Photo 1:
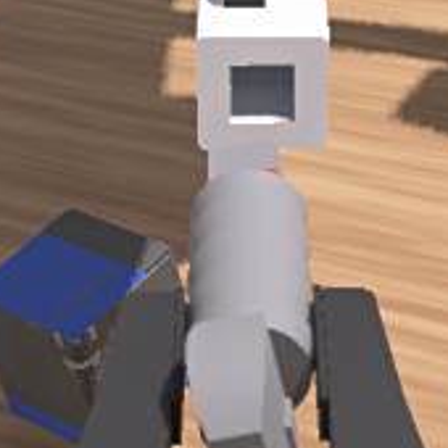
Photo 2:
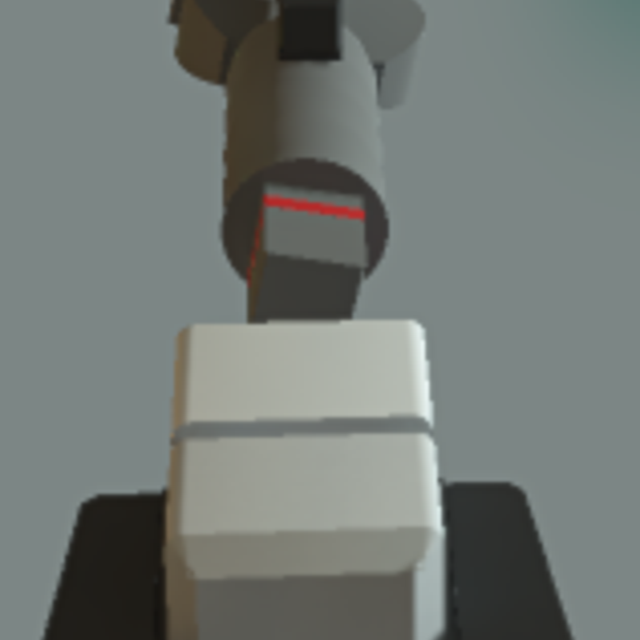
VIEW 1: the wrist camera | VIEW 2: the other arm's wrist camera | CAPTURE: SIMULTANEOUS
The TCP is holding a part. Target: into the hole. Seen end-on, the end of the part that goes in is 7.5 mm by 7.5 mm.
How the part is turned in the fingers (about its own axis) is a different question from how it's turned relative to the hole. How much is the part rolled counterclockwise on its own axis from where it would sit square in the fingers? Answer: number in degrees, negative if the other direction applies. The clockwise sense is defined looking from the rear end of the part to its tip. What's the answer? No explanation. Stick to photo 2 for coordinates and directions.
11.5

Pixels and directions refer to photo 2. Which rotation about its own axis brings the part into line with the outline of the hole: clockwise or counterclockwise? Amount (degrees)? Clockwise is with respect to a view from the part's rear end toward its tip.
Clockwise, 11.5°

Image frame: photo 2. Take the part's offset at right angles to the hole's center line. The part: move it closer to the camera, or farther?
Closer

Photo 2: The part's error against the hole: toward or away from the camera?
Away

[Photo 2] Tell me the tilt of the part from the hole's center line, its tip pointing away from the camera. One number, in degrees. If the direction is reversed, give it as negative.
0.0

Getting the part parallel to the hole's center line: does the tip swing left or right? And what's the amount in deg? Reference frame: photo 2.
0.0°
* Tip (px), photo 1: [248, 170]
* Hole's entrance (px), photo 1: [262, 93]
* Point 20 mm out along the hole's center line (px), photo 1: [264, 181]
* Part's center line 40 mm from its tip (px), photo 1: [250, 402]
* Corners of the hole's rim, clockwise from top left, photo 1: [229, 65], [295, 64], [295, 121], [230, 122]
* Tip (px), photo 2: [306, 301]
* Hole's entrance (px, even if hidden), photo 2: [302, 424]
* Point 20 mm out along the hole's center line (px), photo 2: [299, 267]
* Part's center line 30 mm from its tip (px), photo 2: [301, 108]
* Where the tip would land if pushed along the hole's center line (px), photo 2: [310, 447]
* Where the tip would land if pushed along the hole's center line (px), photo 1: [247, 90]

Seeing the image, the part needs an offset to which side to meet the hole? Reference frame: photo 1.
The right

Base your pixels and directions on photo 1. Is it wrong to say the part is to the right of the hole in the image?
Yes

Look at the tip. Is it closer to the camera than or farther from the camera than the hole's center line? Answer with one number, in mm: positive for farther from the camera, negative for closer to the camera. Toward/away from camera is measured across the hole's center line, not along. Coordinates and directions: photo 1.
-0.5
